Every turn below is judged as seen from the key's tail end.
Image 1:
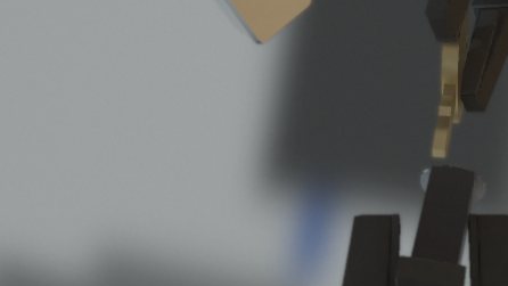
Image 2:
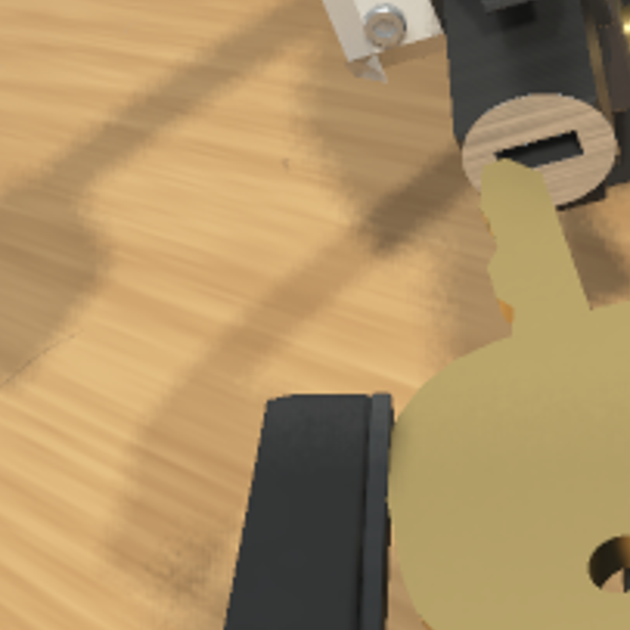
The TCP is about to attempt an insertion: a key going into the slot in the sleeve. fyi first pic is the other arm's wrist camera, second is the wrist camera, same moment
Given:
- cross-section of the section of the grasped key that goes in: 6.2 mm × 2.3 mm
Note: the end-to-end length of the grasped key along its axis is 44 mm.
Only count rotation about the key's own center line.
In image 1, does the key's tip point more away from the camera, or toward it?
Toward

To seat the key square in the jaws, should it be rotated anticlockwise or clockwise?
Clockwise

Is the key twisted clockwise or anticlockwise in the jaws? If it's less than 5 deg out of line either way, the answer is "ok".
Anticlockwise
